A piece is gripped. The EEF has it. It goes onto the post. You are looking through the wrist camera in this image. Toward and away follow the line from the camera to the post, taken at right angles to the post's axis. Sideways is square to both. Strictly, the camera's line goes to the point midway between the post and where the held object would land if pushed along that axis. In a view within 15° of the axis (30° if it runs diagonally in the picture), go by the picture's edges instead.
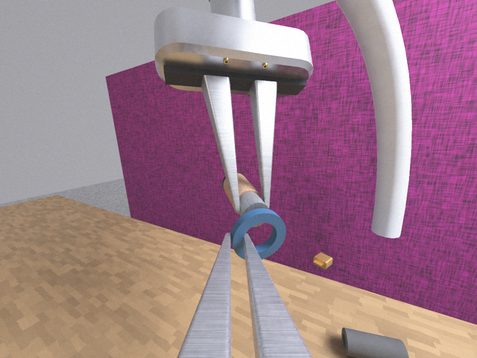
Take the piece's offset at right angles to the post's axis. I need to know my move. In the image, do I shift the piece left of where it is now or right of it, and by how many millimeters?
Right of it, 7 mm
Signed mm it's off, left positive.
7 mm
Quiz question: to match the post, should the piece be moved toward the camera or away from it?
Toward it
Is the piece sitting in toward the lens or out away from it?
out
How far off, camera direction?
13 mm too far from the camera.
